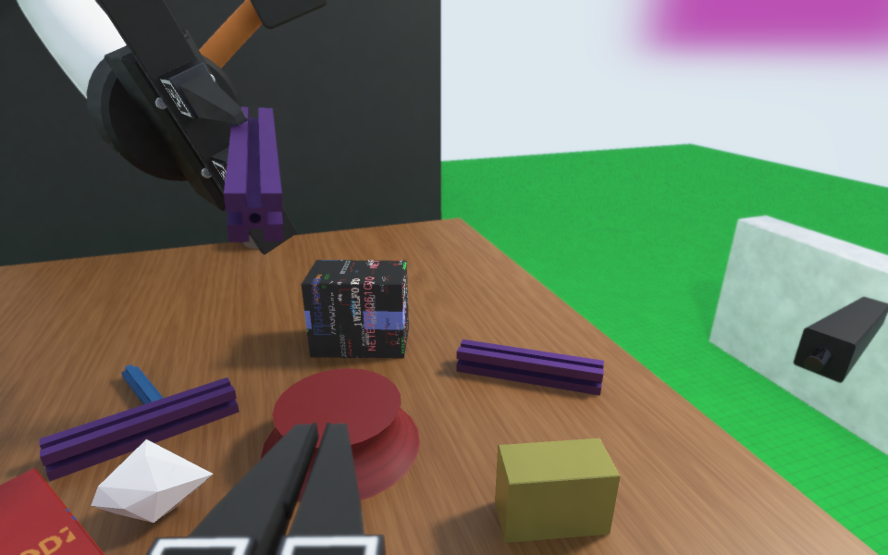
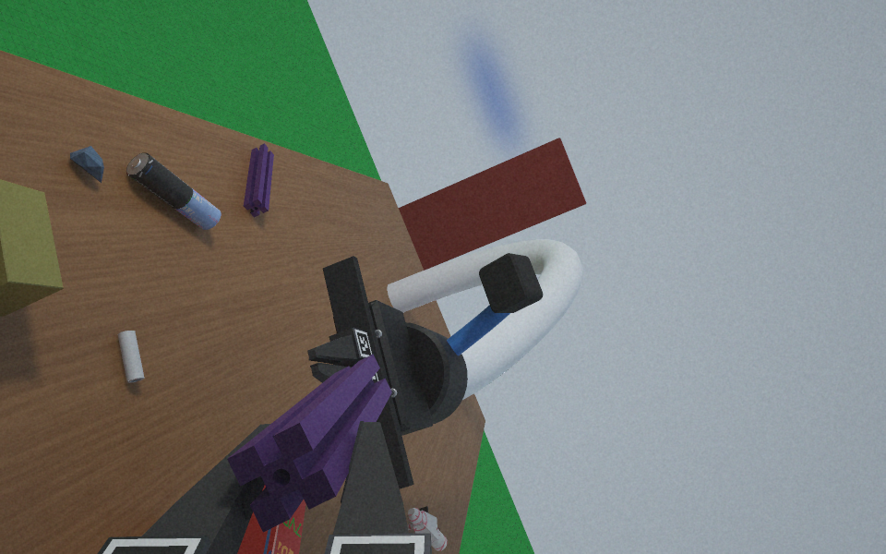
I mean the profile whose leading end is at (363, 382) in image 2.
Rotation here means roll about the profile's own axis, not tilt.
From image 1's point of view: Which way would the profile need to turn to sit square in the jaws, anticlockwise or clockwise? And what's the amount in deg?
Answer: anticlockwise, 25°
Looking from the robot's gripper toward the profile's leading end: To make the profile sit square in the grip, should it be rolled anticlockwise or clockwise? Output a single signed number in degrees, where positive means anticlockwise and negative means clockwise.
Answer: -25
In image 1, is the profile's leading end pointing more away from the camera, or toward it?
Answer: toward
